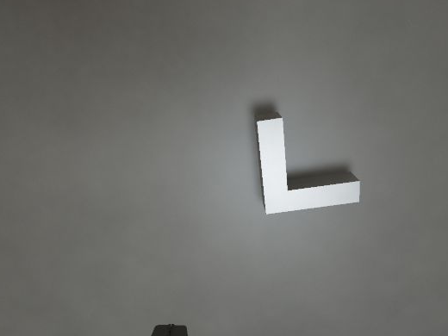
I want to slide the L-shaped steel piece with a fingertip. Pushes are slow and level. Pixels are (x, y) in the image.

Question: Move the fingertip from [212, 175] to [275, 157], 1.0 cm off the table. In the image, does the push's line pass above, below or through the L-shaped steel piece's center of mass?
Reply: Above it

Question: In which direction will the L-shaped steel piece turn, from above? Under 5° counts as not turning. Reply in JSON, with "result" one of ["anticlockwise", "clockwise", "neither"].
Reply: {"result": "clockwise"}
